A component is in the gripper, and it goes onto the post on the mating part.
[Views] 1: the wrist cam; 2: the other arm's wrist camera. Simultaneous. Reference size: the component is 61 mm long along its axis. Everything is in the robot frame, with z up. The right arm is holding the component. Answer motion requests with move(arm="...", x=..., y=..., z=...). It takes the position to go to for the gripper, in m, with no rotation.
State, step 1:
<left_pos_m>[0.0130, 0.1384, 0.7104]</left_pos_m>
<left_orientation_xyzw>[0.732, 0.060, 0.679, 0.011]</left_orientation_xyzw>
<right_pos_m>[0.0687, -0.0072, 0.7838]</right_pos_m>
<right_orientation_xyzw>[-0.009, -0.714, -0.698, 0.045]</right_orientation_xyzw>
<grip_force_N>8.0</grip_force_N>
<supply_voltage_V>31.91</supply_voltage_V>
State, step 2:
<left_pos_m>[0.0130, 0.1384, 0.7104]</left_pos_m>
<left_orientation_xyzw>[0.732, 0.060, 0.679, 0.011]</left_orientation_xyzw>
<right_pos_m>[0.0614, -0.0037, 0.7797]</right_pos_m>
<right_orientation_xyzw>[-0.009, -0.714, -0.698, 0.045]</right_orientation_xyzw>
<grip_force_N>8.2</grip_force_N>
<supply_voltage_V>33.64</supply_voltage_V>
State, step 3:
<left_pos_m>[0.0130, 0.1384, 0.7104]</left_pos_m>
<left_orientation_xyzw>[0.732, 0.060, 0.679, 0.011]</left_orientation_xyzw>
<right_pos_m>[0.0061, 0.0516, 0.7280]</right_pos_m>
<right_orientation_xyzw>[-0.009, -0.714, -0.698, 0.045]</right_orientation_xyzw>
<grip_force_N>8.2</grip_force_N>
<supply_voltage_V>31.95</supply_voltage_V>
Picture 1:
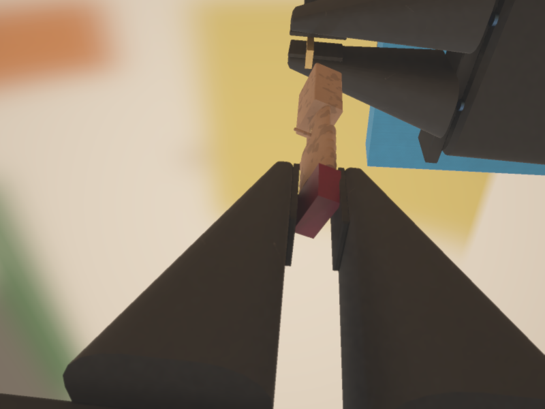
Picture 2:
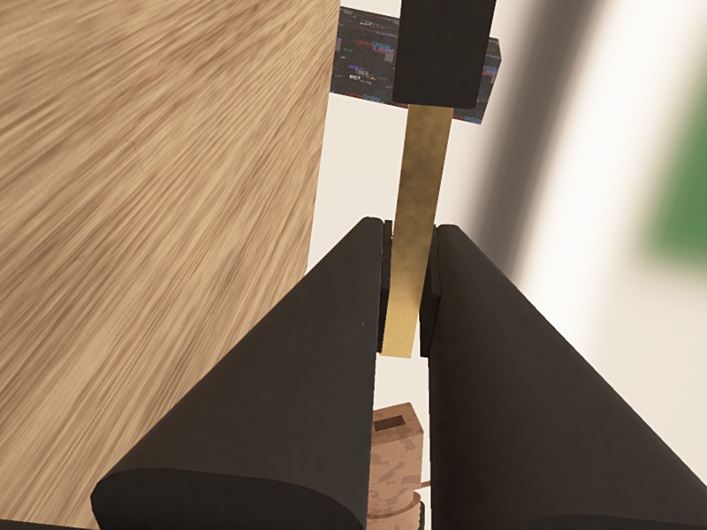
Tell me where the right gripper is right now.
[0.0061, 0.0516, 0.7280]
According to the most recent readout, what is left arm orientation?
[0.732, 0.060, 0.679, 0.011]
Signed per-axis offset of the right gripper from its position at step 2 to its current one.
[-0.0553, 0.0553, -0.0517]
